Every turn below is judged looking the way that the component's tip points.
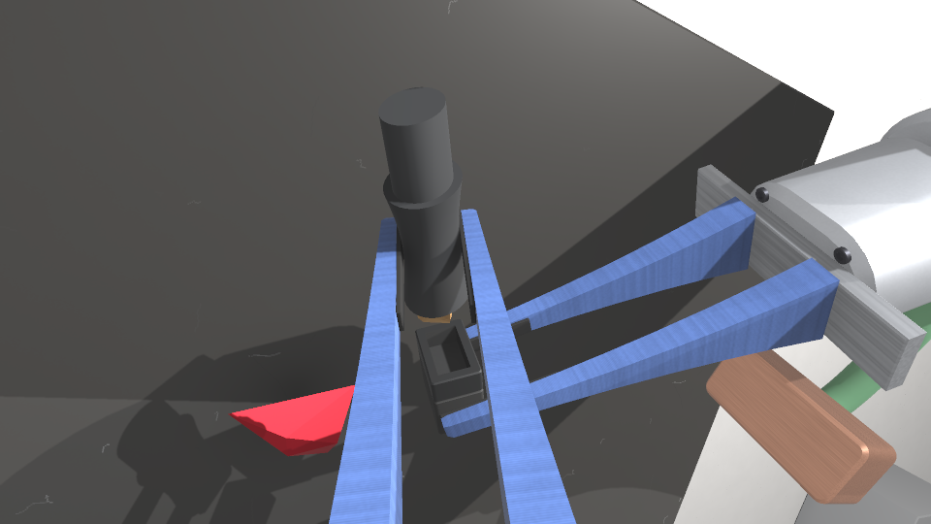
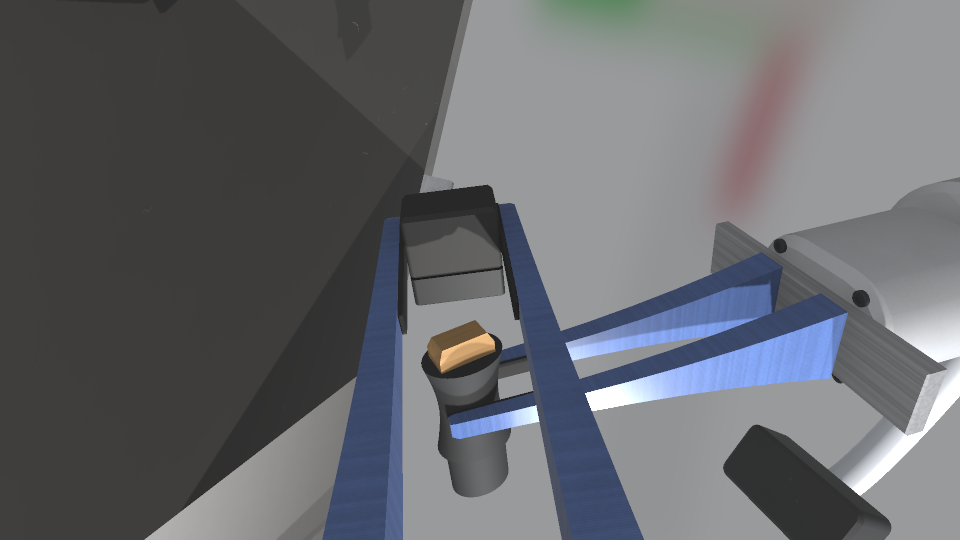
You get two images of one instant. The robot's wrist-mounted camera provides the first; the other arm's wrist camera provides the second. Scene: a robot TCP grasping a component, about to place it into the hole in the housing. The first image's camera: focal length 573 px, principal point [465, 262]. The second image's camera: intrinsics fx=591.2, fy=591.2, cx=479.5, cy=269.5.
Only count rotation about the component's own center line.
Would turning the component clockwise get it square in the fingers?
no
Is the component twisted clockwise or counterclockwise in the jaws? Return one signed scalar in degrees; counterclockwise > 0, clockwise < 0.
-12.7
